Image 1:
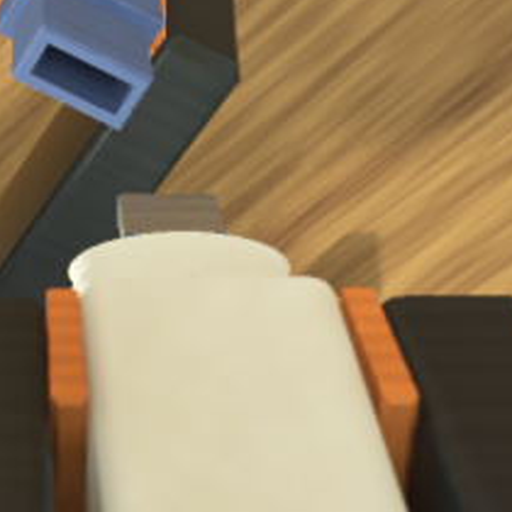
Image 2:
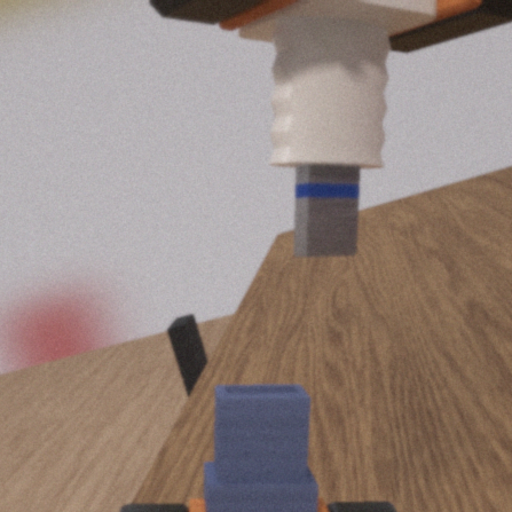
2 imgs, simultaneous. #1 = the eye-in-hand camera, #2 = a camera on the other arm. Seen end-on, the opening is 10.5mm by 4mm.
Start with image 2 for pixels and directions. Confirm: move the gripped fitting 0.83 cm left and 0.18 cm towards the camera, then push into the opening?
No. Tilt the gripped fitting's rear end 3.2 degrees towards the camera, pivoting on its tip. Roll it 28.8 degrees clockwise, as seen from its rear end. Then make that move, and guide it straight in.

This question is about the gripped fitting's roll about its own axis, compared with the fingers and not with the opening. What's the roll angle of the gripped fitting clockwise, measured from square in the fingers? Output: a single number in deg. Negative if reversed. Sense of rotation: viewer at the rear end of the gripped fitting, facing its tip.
0.0
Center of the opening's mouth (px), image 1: [82, 79]
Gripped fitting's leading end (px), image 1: [166, 205]
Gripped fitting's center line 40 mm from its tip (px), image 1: [219, 467]
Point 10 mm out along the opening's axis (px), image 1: [84, 124]
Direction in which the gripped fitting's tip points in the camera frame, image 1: [0.02, -0.42, 0.91]
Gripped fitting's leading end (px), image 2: [325, 256]
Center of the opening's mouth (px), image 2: [261, 389]
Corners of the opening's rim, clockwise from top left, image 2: [225, 386], [294, 385], [298, 392], [227, 393]
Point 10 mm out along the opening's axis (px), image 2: [263, 323]
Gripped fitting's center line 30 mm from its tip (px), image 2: [333, 24]
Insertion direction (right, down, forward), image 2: [0.01, 0.96, 0.29]
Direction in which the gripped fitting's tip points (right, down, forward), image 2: [0.02, 0.97, 0.23]
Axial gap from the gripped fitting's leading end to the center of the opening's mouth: 1.94 cm
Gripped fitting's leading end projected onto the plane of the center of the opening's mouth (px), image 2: [318, 388]
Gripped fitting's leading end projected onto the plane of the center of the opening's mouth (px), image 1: [153, 112]
